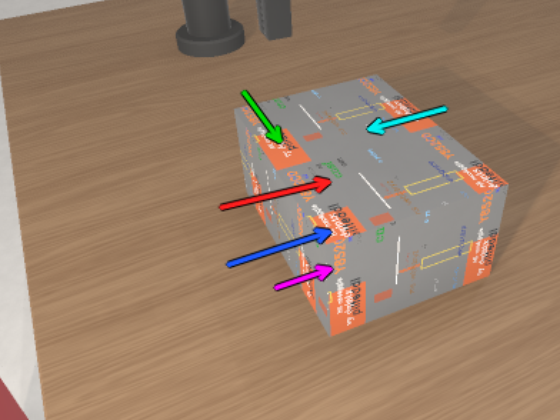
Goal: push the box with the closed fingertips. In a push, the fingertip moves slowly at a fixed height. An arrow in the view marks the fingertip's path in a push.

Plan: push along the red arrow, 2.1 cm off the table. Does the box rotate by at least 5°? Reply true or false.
true
